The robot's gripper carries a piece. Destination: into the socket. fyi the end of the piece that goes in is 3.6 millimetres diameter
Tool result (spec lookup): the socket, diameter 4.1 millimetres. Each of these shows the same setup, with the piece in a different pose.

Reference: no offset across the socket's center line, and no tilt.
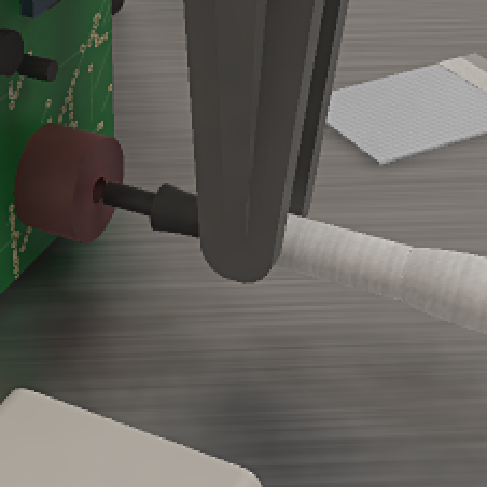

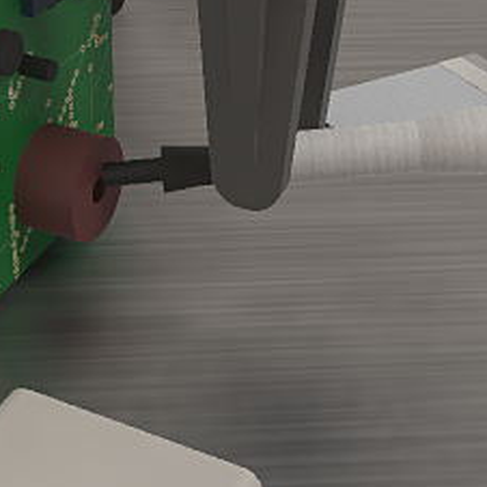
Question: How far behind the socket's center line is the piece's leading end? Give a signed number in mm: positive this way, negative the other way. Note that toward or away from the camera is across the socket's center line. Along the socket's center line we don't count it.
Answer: -1.7
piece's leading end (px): x=103, y=174

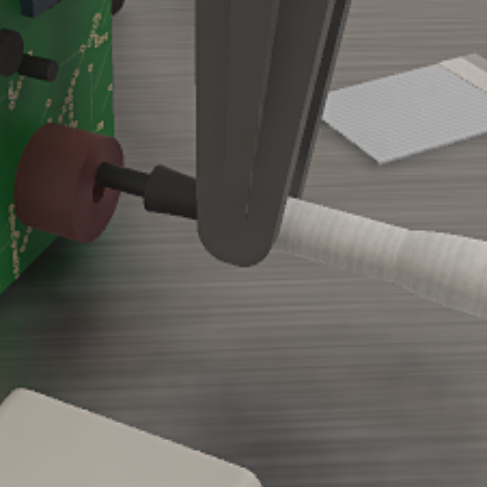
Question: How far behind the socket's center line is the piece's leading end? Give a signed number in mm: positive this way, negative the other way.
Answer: -2.0
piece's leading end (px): x=100, y=173

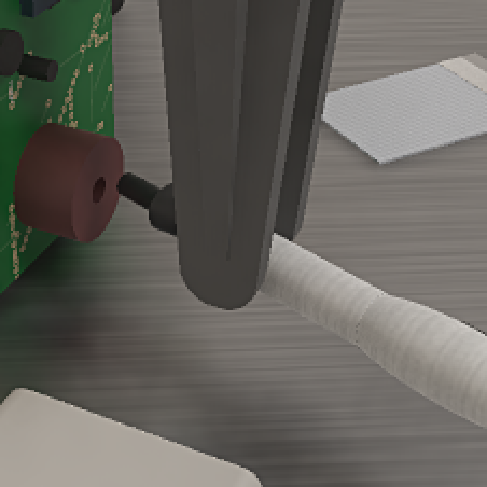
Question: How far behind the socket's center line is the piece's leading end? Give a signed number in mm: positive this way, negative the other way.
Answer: -1.9
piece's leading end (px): x=125, y=183

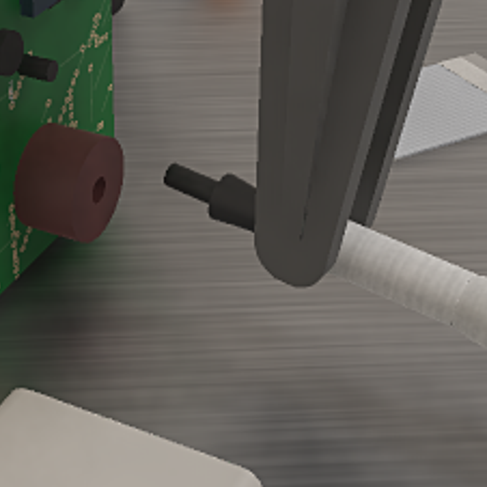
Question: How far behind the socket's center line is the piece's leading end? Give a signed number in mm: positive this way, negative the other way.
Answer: -0.6
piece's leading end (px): x=170, y=174

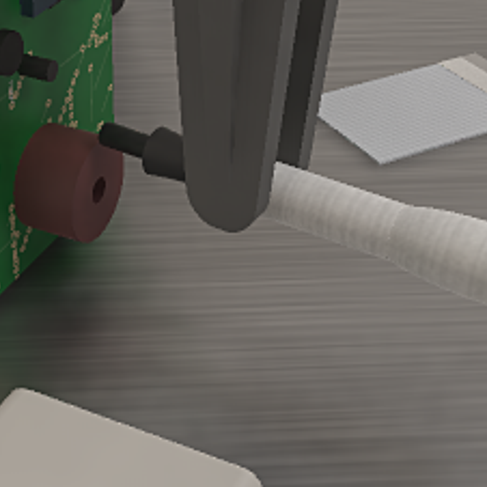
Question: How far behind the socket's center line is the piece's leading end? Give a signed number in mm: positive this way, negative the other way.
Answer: -5.7
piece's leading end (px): x=105, y=133

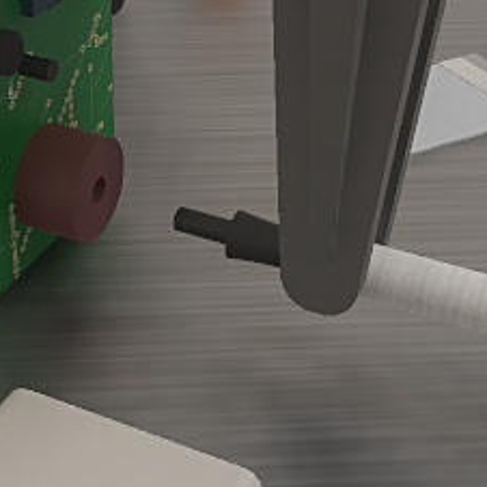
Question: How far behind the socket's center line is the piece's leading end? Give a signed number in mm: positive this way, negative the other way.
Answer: -1.2
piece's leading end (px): x=178, y=218

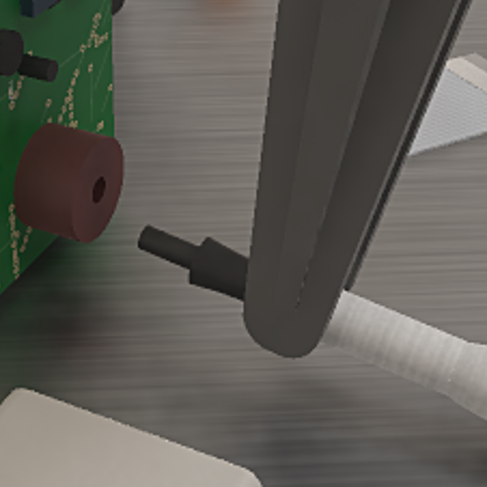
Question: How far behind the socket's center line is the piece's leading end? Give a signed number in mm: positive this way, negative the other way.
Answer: -6.0
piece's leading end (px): x=143, y=236
